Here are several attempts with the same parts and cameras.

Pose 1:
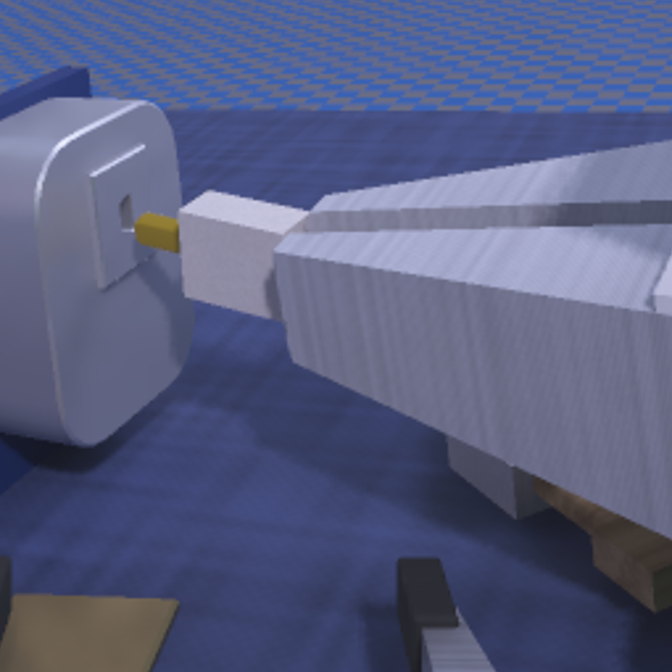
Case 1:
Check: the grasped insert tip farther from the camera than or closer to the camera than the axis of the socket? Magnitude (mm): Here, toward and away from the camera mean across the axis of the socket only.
Closer, 2.6 mm
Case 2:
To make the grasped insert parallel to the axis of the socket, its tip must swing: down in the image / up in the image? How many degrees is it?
Down, 6°
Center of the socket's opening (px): (126, 214)

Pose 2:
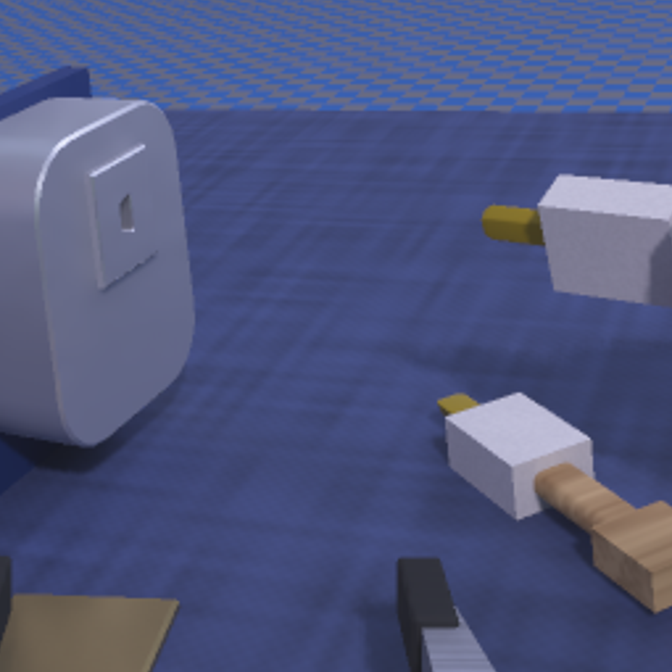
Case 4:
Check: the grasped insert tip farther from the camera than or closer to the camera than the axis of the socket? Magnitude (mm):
Farther, 9.2 mm
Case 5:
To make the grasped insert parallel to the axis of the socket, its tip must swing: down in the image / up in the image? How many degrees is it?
Down, 2°
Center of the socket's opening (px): (126, 214)

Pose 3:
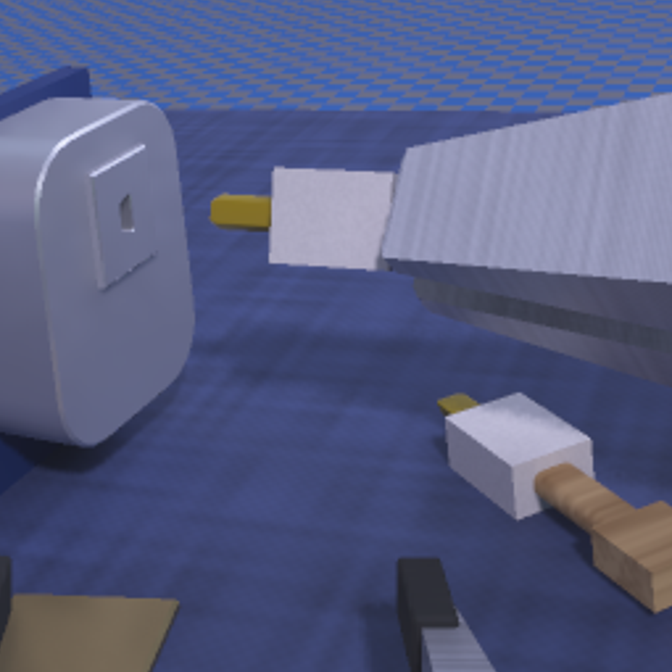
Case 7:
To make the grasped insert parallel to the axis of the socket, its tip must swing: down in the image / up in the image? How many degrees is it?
Up, 1°
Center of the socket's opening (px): (126, 214)

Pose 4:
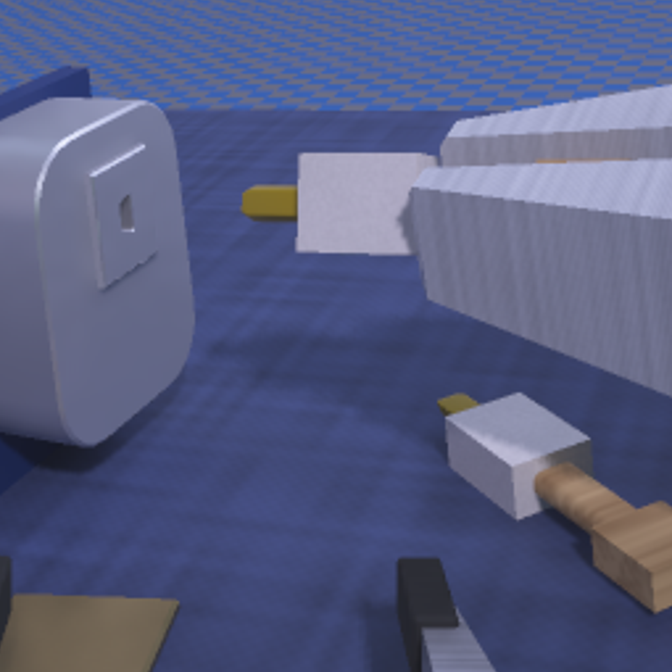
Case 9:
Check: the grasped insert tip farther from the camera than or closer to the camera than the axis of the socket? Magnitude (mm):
Closer, 3.3 mm
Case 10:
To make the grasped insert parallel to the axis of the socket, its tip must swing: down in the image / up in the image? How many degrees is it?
Up, 3°
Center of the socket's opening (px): (126, 214)
